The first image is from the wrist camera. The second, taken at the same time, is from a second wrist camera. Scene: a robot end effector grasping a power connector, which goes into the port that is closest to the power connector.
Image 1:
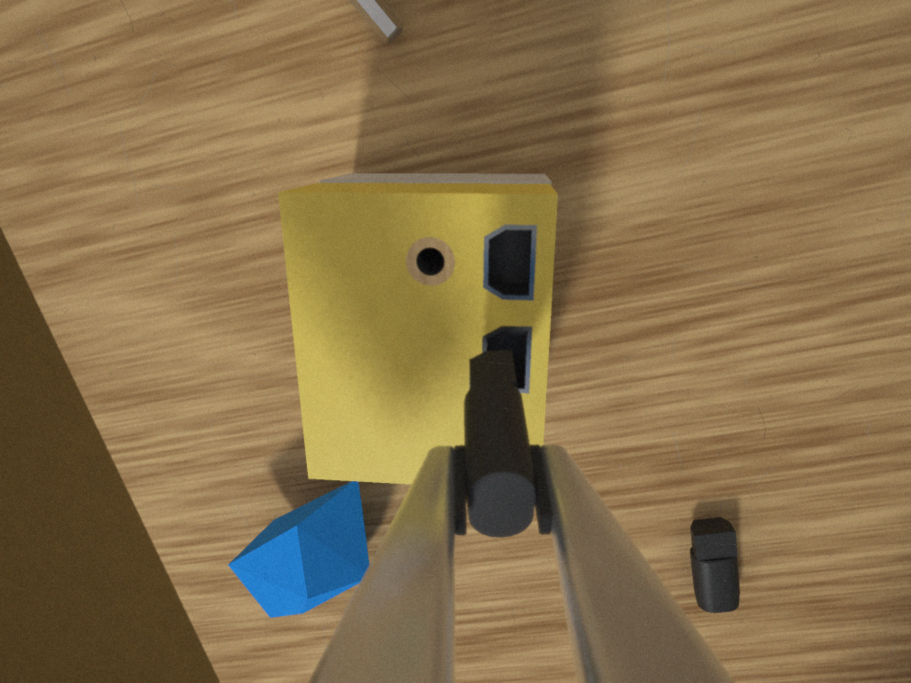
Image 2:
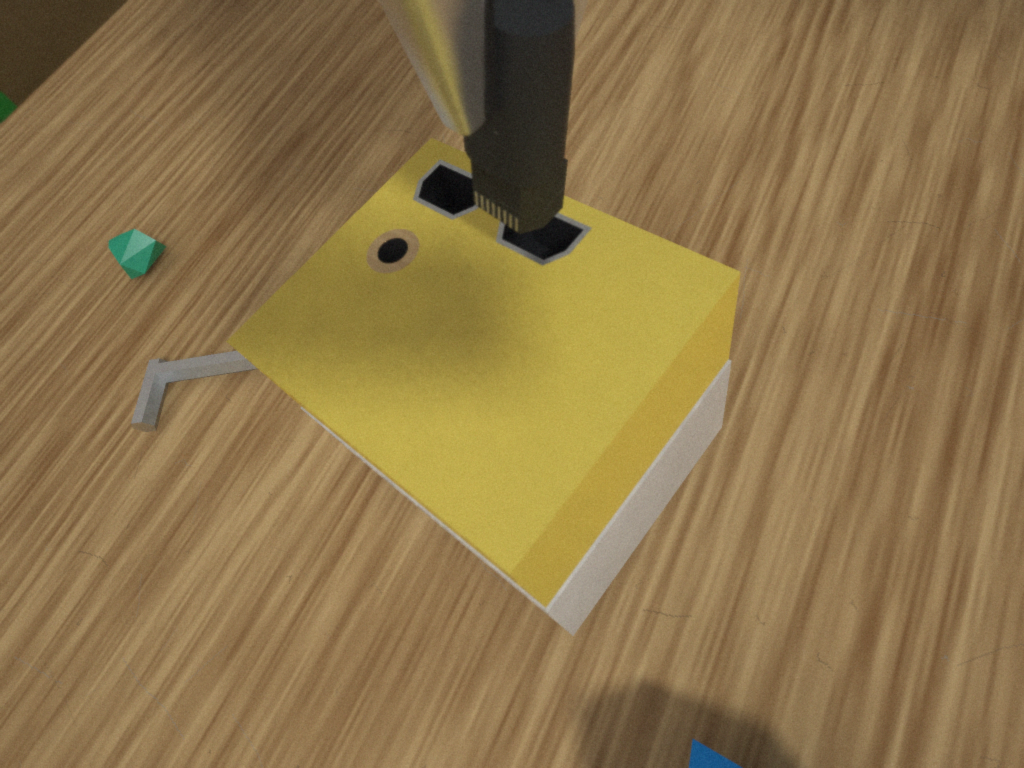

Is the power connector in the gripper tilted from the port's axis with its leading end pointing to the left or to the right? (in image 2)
left

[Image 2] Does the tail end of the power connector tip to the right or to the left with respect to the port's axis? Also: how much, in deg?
right, 12°

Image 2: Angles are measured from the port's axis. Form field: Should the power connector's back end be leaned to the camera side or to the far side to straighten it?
The back end should be leaned 6° to the far side.

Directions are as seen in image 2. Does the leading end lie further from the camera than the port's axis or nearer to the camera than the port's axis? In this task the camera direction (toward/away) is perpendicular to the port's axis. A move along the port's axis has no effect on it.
nearer

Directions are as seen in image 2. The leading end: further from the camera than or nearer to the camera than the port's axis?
nearer

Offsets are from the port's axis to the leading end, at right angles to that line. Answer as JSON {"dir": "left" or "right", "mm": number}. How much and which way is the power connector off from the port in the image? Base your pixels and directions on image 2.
{"dir": "left", "mm": 3}

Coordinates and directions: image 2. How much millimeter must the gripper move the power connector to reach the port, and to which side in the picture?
3 mm to the right

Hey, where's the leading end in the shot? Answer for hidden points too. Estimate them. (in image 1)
[489, 377]

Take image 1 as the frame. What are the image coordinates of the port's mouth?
[506, 359]

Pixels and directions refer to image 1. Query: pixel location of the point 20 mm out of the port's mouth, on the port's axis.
[505, 393]

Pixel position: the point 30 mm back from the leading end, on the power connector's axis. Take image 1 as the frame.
[498, 469]

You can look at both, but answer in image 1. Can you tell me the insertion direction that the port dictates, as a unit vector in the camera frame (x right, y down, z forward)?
[0.10, -0.34, 0.94]

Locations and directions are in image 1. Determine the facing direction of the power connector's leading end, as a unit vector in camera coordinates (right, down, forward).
[0.00, -0.53, 0.85]

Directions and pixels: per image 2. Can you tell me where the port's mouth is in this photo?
[537, 232]

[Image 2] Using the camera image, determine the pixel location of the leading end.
[513, 203]

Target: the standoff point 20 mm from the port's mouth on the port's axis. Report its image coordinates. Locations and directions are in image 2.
[516, 156]

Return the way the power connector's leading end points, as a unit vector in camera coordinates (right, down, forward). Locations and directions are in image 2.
[0.00, 0.43, 0.90]

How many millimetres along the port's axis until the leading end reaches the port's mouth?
12 mm

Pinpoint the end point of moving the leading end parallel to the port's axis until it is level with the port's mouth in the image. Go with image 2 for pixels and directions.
[526, 245]

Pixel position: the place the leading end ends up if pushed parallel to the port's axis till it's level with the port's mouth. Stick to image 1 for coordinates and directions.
[491, 359]

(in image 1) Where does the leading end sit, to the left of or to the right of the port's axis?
left

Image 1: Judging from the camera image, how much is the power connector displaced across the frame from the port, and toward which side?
4 mm toward the left
